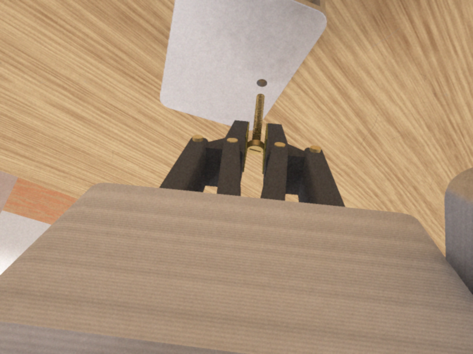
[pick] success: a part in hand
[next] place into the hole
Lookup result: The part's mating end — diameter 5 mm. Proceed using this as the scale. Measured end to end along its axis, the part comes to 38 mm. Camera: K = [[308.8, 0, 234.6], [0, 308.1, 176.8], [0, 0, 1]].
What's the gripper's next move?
It's lined up and straight, so push it straight in.
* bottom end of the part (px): (260, 96)
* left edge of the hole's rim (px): (256, 82)
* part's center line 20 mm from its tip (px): (257, 123)
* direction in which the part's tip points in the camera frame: [0.11, -0.88, 0.45]
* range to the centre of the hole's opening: 19.5 cm
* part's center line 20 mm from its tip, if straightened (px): (257, 123)
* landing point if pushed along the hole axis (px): (261, 83)
